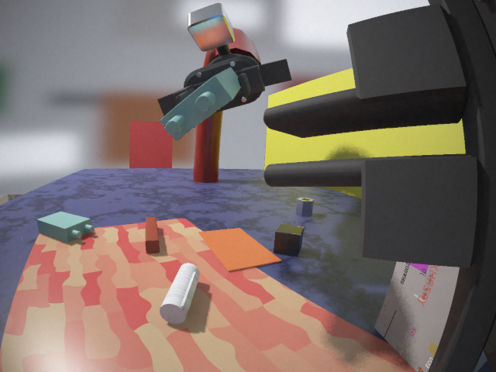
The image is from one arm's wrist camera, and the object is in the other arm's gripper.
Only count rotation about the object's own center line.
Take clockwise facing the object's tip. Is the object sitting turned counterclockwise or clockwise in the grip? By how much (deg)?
19° counterclockwise
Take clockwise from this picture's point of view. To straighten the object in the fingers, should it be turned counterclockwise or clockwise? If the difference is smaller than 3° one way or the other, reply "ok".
Clockwise
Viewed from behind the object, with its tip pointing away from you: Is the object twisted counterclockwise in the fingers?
No
